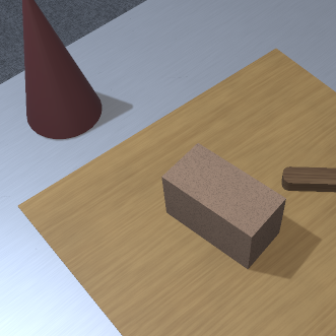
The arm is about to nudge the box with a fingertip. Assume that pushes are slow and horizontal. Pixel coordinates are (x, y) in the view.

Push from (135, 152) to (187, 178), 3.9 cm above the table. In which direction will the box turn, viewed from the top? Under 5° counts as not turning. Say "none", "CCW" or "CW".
none
